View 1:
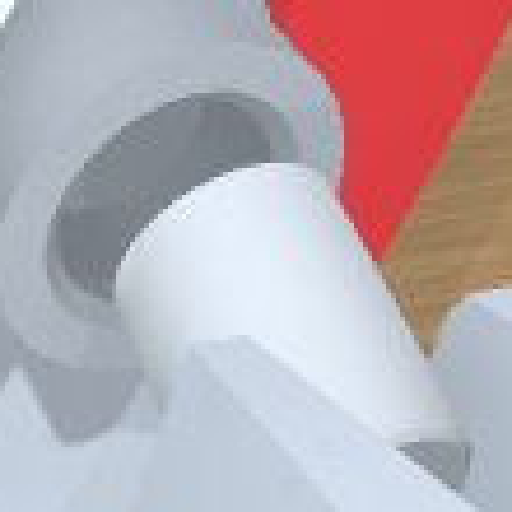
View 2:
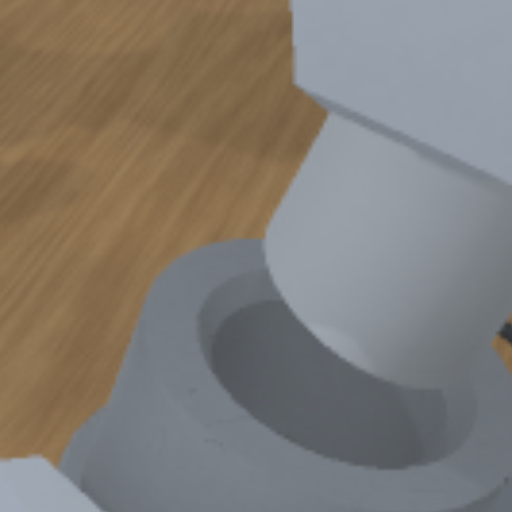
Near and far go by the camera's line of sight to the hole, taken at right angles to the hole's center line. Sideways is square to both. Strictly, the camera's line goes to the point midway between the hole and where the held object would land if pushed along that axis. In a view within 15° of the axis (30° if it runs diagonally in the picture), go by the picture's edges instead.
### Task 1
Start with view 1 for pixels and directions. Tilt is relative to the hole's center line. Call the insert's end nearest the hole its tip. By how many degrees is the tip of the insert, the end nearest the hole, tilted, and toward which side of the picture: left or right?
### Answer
7.3° to the right
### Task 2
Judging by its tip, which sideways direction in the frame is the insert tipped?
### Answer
Right
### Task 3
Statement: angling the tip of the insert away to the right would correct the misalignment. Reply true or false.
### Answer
false
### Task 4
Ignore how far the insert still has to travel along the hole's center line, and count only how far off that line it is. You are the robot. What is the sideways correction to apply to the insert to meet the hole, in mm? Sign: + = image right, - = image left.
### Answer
-1.2 mm
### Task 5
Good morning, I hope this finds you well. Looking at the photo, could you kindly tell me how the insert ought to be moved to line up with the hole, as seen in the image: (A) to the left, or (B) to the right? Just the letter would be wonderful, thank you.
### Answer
A
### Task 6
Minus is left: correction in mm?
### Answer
-1.2 mm
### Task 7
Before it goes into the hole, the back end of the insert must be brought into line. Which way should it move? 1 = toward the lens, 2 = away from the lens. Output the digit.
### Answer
1
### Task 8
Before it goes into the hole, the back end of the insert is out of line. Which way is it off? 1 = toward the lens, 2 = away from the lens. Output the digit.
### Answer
2
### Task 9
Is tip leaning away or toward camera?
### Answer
toward
